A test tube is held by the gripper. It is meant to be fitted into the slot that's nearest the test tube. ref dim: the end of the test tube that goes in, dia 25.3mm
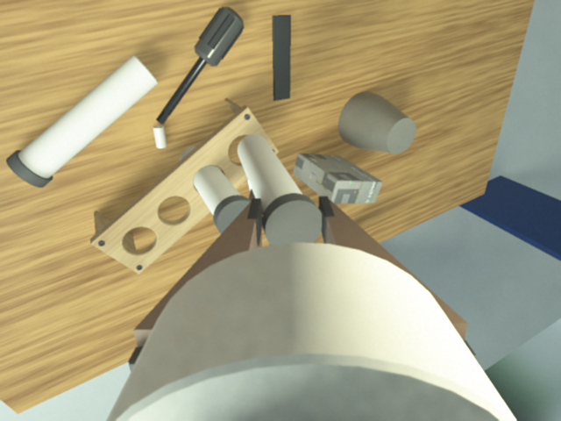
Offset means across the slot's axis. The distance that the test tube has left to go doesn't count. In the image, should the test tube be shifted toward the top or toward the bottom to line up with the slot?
Toward the bottom
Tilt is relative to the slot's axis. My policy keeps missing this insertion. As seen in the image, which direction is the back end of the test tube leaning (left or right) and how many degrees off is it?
Left, 12.7 degrees
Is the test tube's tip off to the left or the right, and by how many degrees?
The right, 12.7°
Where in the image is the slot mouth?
x=244, y=151
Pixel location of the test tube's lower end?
x=253, y=149
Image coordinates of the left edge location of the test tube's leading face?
x=238, y=150
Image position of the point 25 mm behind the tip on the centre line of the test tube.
x=258, y=160
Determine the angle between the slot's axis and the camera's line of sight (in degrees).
29.3
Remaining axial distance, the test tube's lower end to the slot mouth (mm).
15.7 mm
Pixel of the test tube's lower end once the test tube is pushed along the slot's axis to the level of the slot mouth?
x=245, y=143
